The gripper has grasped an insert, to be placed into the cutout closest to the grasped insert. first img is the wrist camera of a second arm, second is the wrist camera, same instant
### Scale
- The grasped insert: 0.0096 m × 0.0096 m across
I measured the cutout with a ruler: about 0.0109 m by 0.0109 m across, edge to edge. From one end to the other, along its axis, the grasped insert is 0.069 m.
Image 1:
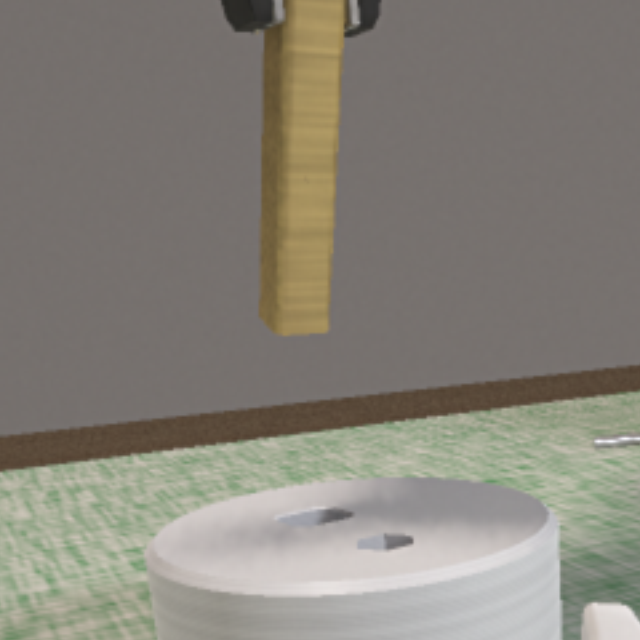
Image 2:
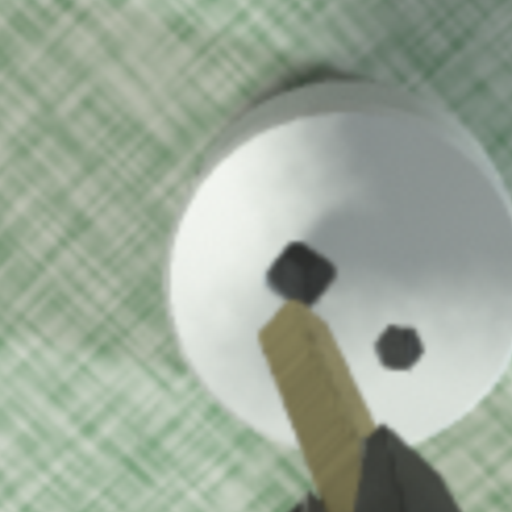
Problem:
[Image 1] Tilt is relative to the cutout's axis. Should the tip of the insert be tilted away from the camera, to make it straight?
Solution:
No
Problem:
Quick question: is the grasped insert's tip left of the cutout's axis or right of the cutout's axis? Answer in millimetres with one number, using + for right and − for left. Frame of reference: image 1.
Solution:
0
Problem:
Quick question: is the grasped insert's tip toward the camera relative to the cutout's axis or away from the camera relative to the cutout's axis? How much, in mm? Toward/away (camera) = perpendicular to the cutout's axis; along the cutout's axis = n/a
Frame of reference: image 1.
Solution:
0 mm
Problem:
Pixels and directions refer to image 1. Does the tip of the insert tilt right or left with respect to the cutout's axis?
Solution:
Left
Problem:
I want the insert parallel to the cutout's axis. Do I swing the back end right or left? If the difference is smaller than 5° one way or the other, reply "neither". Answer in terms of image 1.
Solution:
Left
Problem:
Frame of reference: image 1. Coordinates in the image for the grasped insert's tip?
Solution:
(293, 323)
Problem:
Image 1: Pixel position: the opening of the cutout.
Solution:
(313, 516)
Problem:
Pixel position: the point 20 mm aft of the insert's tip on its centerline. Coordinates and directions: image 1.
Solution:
(297, 203)
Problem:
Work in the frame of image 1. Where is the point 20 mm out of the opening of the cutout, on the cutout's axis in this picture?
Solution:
(302, 403)
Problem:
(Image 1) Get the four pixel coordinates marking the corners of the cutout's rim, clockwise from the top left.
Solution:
(271, 516), (326, 505), (356, 515), (300, 527)
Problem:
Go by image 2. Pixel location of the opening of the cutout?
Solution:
(299, 276)
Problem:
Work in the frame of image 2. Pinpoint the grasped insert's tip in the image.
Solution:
(293, 331)
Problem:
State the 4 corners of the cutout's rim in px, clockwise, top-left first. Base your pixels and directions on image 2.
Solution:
(293, 236), (340, 270), (305, 315), (258, 281)
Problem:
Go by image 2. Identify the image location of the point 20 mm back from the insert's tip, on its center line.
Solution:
(320, 396)
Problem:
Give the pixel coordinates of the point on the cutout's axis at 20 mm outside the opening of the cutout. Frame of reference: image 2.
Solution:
(295, 307)
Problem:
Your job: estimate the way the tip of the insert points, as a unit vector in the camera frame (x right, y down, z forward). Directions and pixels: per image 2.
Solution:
[-0.25, -0.58, 0.78]
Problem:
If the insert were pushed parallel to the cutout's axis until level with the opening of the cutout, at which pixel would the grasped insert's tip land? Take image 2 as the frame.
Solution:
(299, 276)
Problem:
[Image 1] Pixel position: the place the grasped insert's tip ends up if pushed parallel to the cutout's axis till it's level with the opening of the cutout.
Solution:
(313, 516)
